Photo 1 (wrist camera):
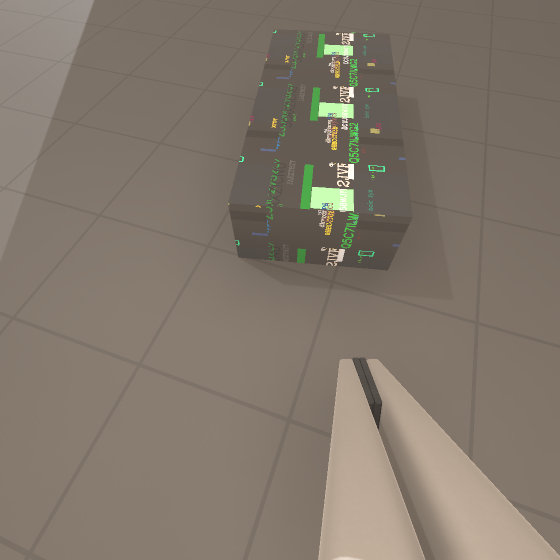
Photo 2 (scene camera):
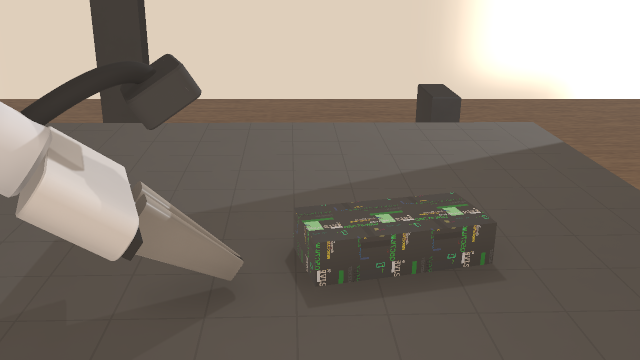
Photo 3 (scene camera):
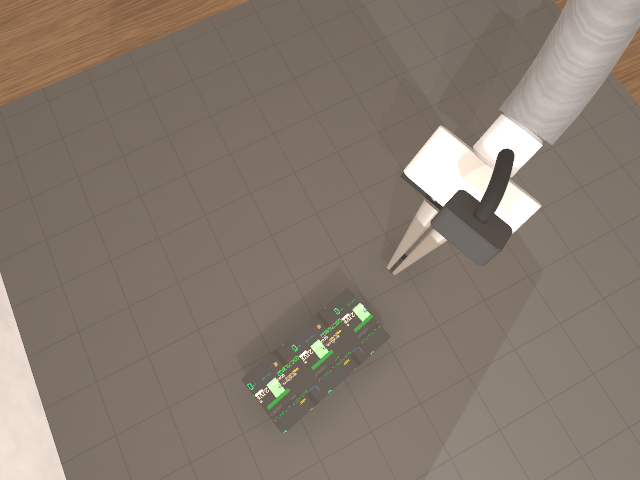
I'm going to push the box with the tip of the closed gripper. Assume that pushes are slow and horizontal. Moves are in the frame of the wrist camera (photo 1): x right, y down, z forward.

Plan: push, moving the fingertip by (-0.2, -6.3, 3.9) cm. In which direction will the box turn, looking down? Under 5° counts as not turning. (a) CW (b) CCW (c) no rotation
c

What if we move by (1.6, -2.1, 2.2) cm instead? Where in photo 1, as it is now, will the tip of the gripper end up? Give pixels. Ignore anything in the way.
(385, 308)
